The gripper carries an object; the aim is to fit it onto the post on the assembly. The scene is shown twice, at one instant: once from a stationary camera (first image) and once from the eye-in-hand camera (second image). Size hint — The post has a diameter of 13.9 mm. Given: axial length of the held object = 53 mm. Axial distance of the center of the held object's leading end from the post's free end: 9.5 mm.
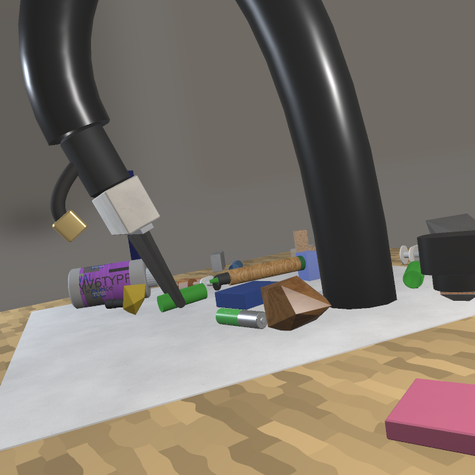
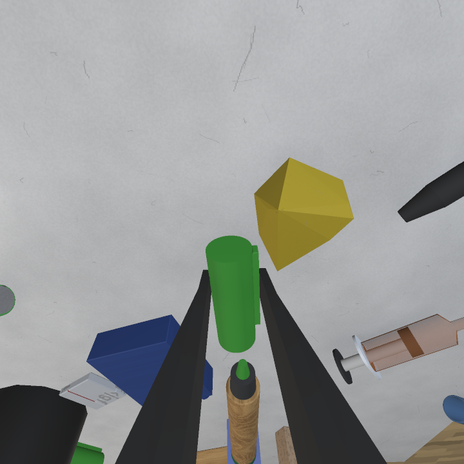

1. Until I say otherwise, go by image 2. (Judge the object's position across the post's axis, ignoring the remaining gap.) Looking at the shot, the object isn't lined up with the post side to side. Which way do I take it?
Right

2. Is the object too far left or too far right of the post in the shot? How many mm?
Left, 2.6 mm

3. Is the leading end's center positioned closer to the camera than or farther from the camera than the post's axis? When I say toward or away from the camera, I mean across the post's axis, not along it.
Farther

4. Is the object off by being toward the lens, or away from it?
Away from the lens, 8.2 mm.

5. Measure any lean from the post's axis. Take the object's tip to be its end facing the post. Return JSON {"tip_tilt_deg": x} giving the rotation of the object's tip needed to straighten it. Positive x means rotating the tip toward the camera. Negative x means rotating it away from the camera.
{"tip_tilt_deg": -4}

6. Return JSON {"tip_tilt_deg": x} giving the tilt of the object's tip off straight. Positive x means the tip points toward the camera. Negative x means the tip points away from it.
{"tip_tilt_deg": 4}

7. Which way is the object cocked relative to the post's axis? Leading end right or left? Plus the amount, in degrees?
2° right

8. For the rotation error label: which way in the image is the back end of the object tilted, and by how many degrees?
Left, 2°
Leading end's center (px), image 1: (204, 290)
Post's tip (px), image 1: (210, 281)
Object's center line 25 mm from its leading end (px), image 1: (183, 296)
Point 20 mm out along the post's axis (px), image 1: (193, 285)
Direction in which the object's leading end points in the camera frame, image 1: [0.87, -0.23, 0.45]
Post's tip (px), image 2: (242, 363)
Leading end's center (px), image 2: (236, 336)
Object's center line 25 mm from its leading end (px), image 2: (233, 299)
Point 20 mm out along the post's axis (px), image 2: (242, 339)
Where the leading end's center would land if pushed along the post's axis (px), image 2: (237, 347)
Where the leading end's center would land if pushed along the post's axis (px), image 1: (211, 289)
